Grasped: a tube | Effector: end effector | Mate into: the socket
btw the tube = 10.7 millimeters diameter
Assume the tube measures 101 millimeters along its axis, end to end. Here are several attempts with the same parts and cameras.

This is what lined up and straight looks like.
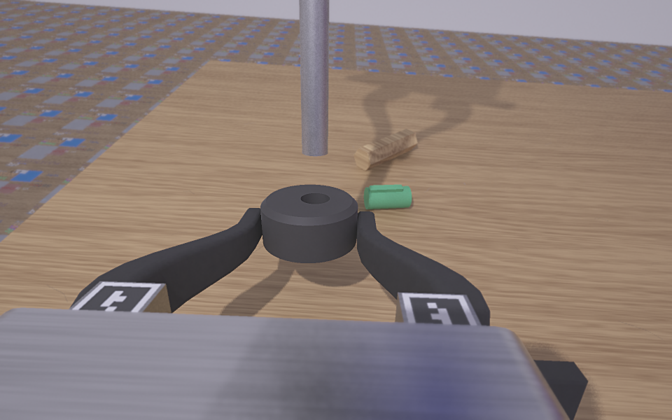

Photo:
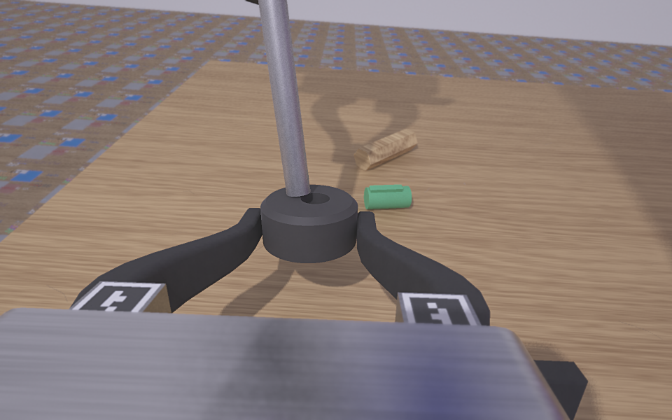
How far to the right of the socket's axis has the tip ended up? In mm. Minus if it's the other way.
-7.3

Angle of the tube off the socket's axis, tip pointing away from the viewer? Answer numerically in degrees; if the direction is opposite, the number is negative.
-5
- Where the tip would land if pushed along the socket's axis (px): (298, 194)
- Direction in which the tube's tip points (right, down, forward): [0.09, 0.94, 0.34]

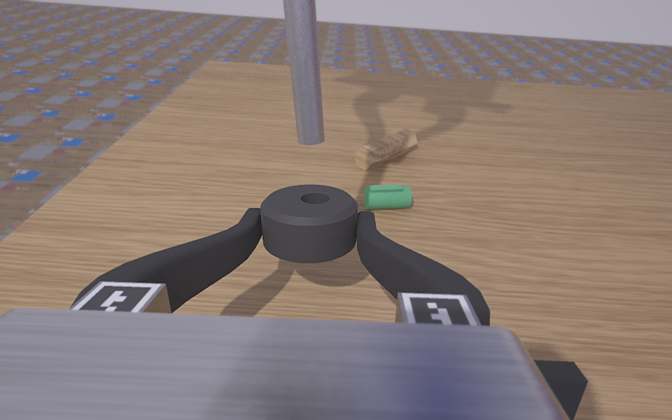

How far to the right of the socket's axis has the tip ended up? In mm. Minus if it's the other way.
-1.5

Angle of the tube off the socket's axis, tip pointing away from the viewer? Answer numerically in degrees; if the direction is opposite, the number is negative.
5
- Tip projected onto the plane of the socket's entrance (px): (311, 201)
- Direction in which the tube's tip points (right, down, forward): [0.05, 0.87, 0.49]

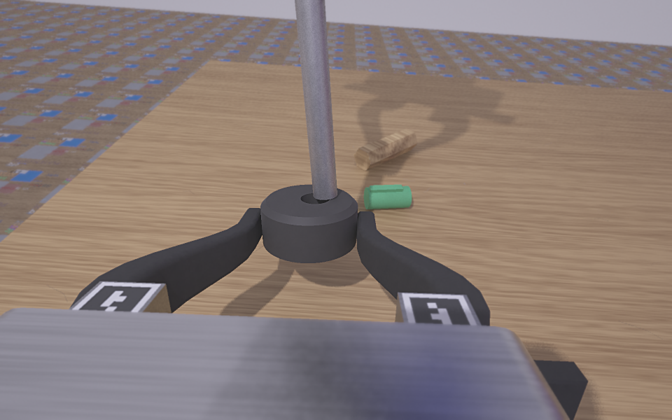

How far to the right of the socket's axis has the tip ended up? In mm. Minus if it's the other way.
4.4

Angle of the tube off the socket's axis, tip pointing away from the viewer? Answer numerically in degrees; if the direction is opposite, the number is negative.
2
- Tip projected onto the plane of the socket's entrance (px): (325, 196)
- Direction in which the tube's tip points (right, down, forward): [0.06, 0.90, 0.43]

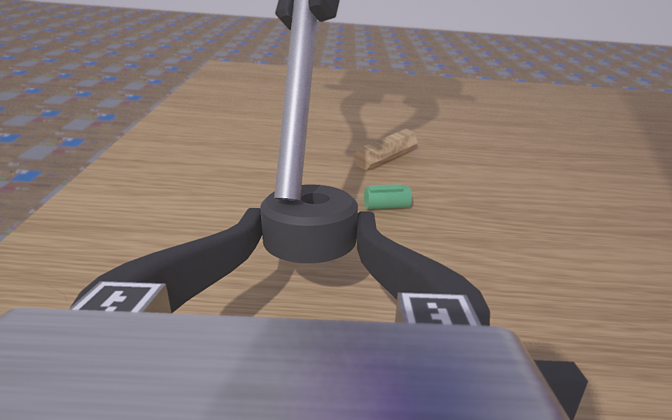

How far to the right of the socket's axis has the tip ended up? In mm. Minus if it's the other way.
-11.8

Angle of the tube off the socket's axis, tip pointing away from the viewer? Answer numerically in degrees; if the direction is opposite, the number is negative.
-27
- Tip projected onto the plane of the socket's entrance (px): (287, 205)
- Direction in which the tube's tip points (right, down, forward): [-0.09, 0.99, -0.07]

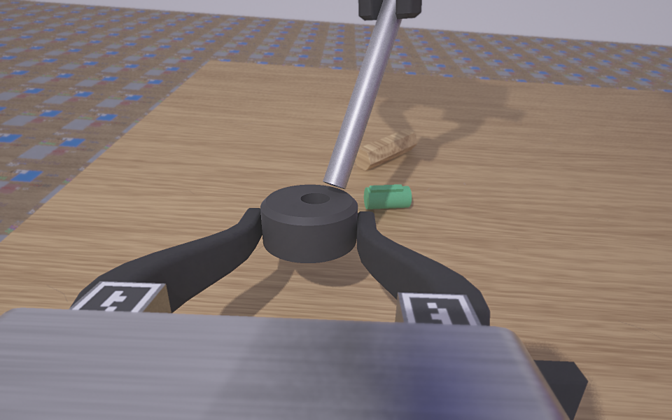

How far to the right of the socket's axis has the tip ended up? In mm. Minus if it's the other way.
8.3

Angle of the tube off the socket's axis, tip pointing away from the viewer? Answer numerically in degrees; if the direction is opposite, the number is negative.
-23
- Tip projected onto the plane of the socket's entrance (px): (333, 194)
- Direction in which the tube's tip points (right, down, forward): [-0.32, 0.95, 0.00]

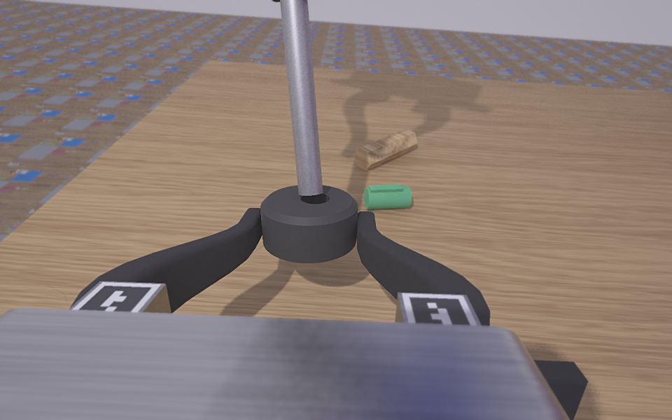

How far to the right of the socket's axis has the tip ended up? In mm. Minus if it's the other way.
-1.9

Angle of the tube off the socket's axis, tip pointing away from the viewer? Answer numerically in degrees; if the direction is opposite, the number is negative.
-10
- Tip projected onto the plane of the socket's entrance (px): (310, 197)
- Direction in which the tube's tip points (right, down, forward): [0.07, 0.97, 0.24]

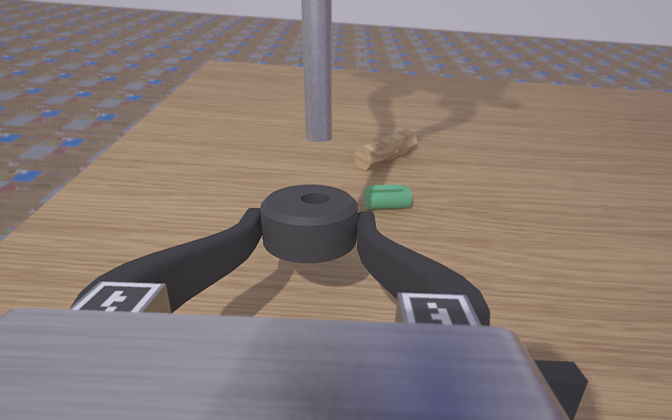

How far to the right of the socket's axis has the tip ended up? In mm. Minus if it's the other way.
1.6

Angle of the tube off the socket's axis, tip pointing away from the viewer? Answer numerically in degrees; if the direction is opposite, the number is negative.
2
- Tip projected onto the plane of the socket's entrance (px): (319, 197)
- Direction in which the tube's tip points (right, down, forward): [0.00, 0.90, 0.43]
